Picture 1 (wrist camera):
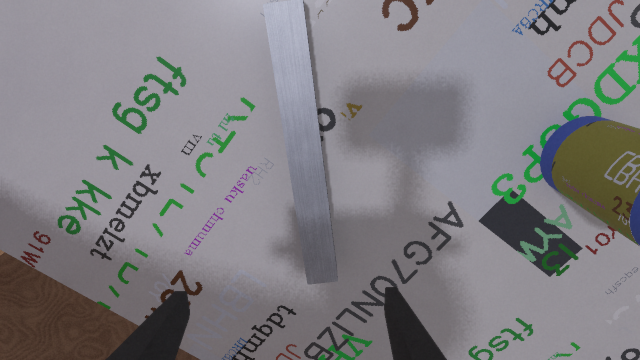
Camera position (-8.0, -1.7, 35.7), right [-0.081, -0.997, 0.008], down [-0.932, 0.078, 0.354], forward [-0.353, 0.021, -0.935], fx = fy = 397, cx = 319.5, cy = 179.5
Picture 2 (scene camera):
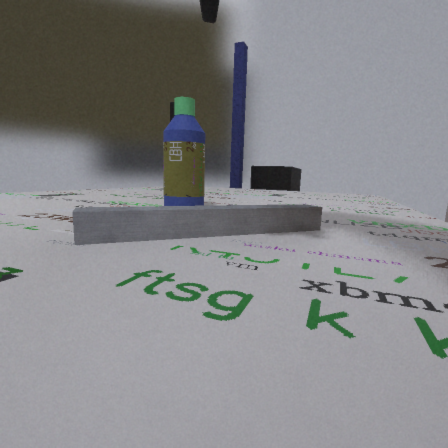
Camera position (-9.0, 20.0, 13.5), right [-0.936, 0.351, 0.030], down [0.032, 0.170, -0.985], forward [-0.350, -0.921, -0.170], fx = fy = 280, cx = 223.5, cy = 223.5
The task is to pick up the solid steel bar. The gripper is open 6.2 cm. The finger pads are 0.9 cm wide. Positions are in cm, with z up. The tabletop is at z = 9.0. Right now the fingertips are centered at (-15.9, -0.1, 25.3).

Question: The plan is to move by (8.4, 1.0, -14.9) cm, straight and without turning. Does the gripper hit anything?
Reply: No.

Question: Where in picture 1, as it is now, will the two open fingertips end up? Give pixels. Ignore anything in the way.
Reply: (218, 25) and (323, 23)
